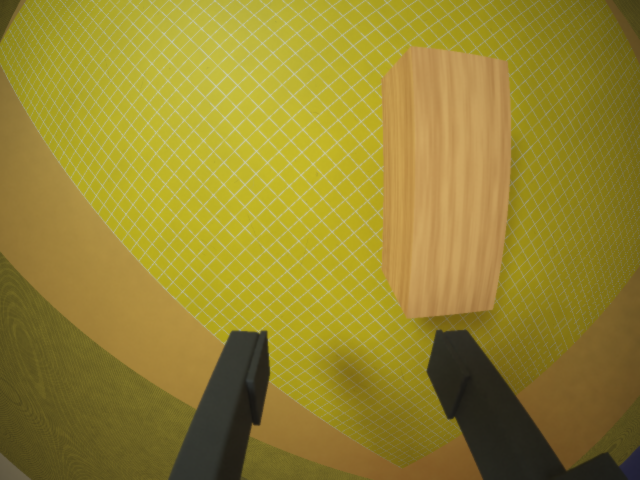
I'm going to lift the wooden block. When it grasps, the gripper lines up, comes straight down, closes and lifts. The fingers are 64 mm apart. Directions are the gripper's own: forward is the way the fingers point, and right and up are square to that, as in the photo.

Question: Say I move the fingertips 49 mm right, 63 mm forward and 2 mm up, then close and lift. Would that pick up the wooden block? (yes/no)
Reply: yes
